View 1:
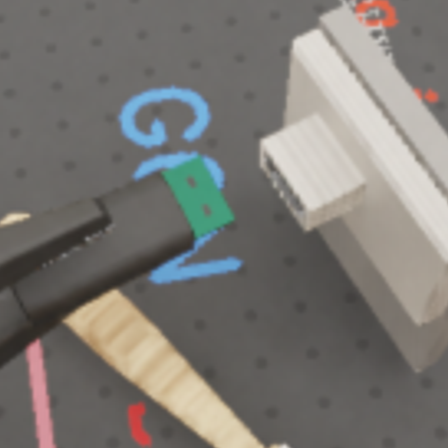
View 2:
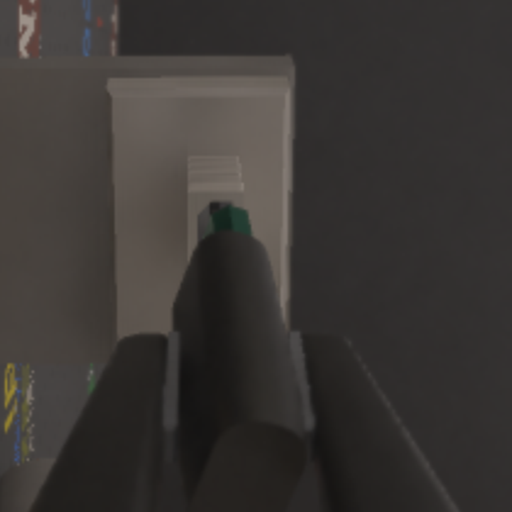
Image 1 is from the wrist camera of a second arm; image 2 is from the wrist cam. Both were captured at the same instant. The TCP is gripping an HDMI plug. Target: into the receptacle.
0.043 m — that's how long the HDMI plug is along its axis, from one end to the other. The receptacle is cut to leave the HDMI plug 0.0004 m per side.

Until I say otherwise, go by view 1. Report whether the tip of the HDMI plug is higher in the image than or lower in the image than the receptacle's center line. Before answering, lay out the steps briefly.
Leading end at x=216, y=189, receptacle at x=283, y=186
Gap along the axis ≈ 11.6 mm
Pushed straight in, it lands at x=267, y=163
Its miss has a component of 27.5 px toward the top of the picture
Scale that way ≈ 5.21 px/mm
Offset = 27.5 / 5.21 = 5.3 mm
So: Higher
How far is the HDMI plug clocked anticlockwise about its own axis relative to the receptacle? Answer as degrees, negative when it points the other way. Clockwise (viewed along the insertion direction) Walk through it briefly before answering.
Across its leading end, its midline runs from x=198, y=157 to x=233, y=221
Matched to the receptacle, that would run from x=197, y=162 to x=235, y=217
So it's rolled about 19° clockwise
So: -19
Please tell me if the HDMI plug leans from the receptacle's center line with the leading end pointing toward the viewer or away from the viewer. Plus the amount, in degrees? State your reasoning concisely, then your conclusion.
If it were straight, the HDMI plug would be seen about 76° from end-on
It's seen about 73° from end-on
Its tail end leans 76 - 73 = 3° toward the viewer, so its leading end points away from the viewer
So: 3° away
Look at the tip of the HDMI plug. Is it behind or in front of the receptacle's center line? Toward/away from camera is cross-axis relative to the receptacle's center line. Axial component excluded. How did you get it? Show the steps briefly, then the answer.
View 1: leading end at x=216, y=189, receptacle at x=283, y=186
View 2: leading end at x=214, y=248, receptacle at x=215, y=245
Let g be the gap along the axis, d the offset away from view 1's camera, and s the offset downward in view 1
s ≈ -5.3 mm
In view 1 it looks 11.9 mm out along the axis: 0.95 g + 0.31 d = 11.9
In view 2 it looks 0.0 mm across the axis (right is positive): -0.87 d - 0.49 s = 0.0
Solving: g = 11.6 mm, d = 3.0 mm
So: Behind
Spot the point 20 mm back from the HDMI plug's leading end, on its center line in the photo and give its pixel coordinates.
x=124, y=234
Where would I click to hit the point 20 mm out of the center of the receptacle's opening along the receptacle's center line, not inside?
x=193, y=232
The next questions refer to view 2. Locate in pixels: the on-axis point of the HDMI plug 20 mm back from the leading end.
x=227, y=337
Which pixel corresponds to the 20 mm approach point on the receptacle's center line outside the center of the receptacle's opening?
x=219, y=322
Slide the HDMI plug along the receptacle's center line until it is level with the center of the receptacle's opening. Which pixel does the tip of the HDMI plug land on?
x=212, y=208
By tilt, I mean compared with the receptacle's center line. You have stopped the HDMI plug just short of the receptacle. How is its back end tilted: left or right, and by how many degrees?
Right, 3°
